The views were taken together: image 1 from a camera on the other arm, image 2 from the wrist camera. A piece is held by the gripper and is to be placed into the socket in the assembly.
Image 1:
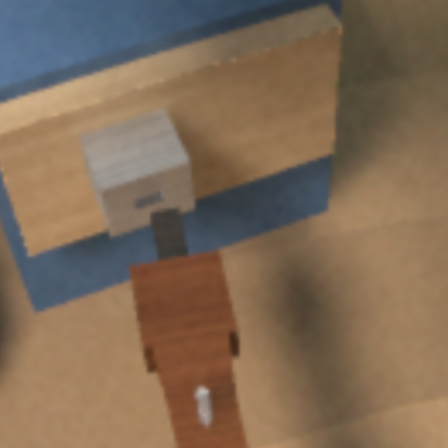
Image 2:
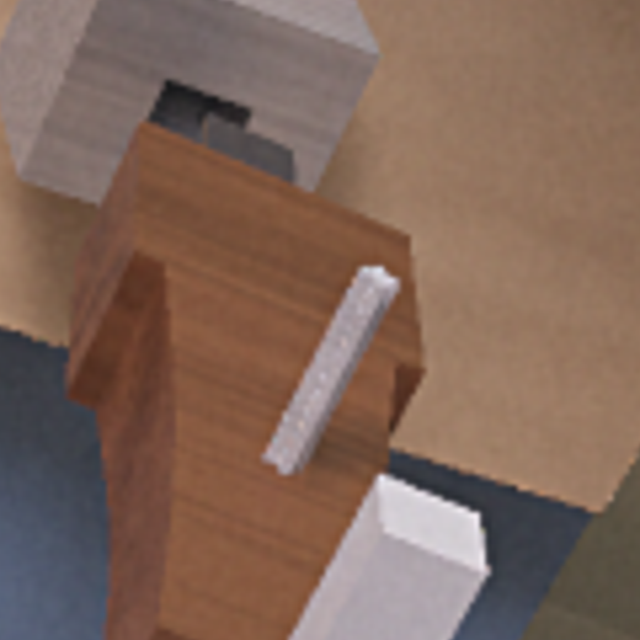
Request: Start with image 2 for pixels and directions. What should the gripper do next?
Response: Swing the piece's back end 8° right and 8° to the far side, pivoting on its tip. Shift the piece 1.2 mm left. Then slide it straight in.
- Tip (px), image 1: (164, 214)
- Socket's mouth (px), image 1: (149, 200)
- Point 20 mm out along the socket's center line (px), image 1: (200, 311)
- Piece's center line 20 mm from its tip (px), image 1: (188, 336)
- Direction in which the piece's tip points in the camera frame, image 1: [-0.20, -0.77, 0.61]
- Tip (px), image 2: (240, 151)
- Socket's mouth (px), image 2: (199, 117)
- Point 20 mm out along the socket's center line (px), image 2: (284, 348)
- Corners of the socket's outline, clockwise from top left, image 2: (166, 78), (254, 109), (232, 155), (144, 125)
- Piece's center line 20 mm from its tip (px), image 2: (244, 356)
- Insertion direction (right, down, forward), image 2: [-0.19, -0.65, 0.73]
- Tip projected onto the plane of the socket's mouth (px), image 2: (225, 112)
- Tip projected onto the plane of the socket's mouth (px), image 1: (156, 195)
